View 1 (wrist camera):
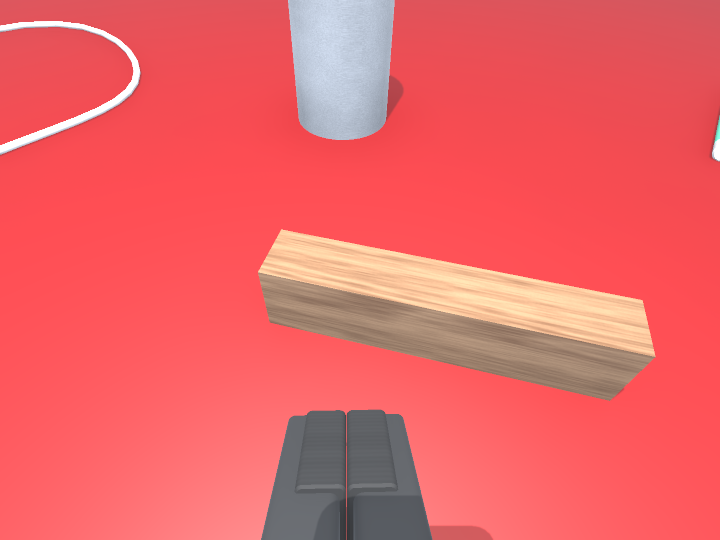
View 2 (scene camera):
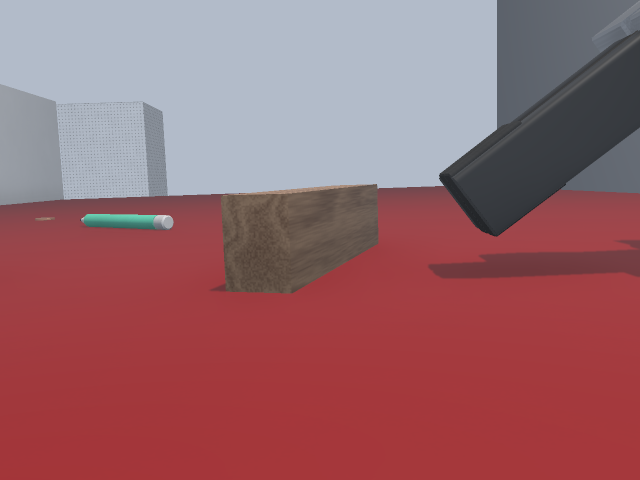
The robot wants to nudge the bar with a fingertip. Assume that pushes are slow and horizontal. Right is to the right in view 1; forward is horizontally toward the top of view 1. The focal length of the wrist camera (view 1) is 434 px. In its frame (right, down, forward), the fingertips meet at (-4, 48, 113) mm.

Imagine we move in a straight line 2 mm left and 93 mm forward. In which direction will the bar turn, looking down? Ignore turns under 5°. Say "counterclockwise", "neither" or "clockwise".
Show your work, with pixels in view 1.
The push goes from (346, 454) to (345, 216).
In view 1, it goes mostly up.
The center of mass is at (440, 312). Projected to the push's height, it's at (443, 298).
The push's line passes left of the center of mass.
Pushing up, left of the center of mass, turns it clockwise.
Answer: clockwise

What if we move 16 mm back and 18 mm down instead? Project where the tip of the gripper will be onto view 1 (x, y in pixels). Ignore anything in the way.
(345, 537)

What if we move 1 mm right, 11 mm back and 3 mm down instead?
(350, 502)

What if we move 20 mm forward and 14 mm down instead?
(348, 404)

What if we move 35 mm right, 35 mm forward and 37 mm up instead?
(488, 264)
